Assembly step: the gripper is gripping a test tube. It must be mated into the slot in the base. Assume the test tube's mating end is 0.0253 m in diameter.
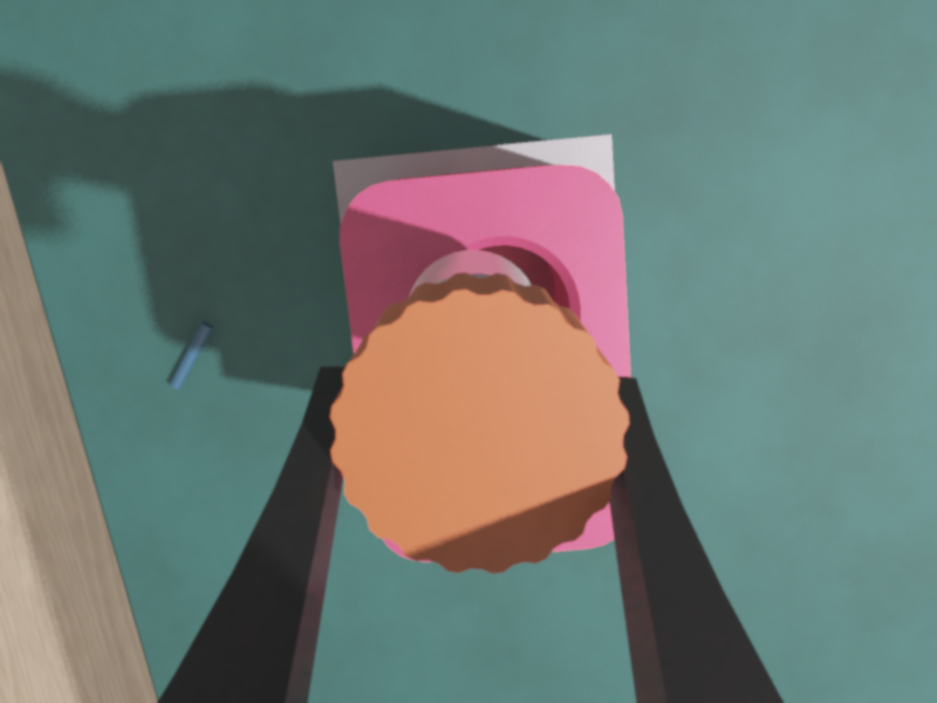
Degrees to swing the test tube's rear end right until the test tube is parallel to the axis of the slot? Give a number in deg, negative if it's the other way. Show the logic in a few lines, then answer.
Tip at (472, 315)
50 mm back along its center line: (476, 381)
If it were straight, that would be at (475, 381)
The difference has a component of 0.9 px right
At about 7.48 px/mm, that's 0.9 / 7.48 = 0.1 mm
Its rear end leans asin(0.1 / 50) = 0° that way
=> 0
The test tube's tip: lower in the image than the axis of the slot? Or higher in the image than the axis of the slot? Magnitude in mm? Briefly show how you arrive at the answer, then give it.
Tip at (472, 315), slot at (503, 314)
Gap along the axis ≈ 13.3 mm
Pushed straight in, it lands at (472, 304)
Its miss has a component of 10.5 px toward the top of the picture
Scale that way ≈ 4.73 px/mm
Offset = 10.5 / 4.73 = 2.2 mm
=> 2.2 mm higher
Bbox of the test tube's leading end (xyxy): [413, 256, 531, 372]
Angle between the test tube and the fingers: 28°
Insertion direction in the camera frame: [0.00, -0.22, 0.98]
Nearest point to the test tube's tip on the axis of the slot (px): (506, 326)
